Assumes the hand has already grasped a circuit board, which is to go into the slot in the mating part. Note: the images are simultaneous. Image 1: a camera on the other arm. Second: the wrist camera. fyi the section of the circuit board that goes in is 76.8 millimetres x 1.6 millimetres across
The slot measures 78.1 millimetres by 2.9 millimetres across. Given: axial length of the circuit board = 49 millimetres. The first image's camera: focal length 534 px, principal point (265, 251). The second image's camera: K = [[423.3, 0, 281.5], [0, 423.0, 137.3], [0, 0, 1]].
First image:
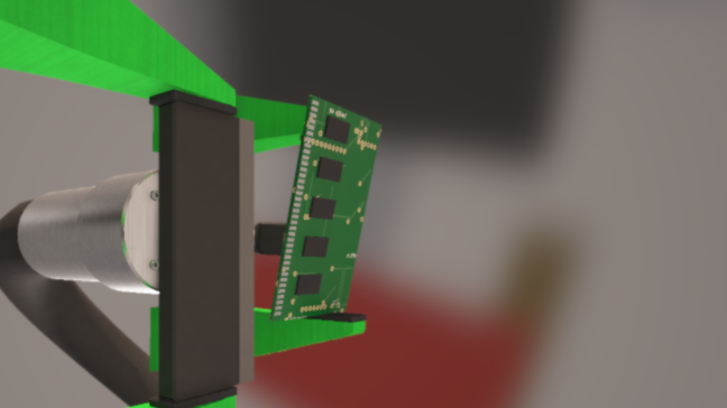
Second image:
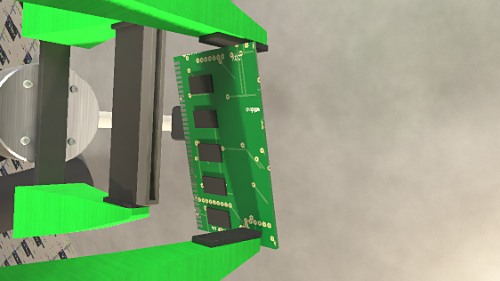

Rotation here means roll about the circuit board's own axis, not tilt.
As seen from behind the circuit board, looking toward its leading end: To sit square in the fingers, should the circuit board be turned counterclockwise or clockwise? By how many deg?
Clockwise, 12 degrees
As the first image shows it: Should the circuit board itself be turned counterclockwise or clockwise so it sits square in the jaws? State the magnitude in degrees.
Counterclockwise, 12 degrees
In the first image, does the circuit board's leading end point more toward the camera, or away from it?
Toward
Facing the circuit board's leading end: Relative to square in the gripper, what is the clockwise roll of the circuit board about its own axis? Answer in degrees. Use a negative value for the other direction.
12
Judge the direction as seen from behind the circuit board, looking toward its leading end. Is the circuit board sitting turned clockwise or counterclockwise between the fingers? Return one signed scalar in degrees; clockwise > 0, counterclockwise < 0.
-12
